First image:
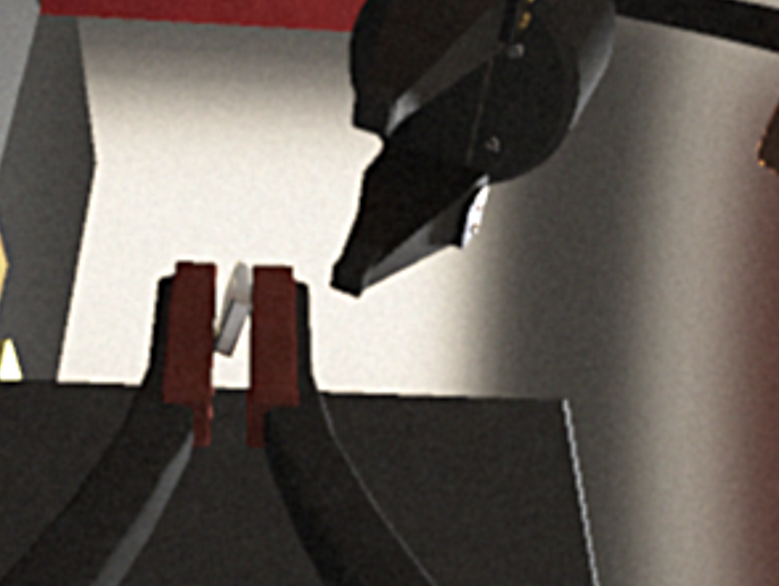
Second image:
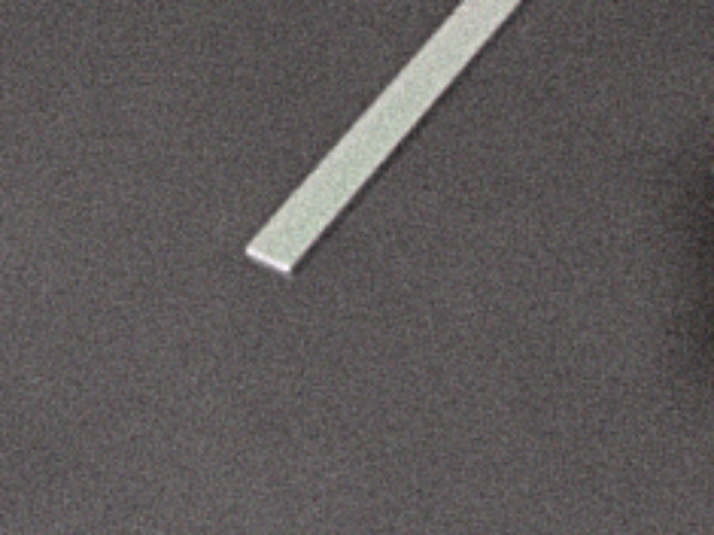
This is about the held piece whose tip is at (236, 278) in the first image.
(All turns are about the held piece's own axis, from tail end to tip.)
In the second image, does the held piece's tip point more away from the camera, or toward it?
Toward

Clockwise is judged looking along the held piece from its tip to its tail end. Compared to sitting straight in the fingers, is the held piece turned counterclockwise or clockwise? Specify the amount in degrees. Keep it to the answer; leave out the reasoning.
19° counterclockwise
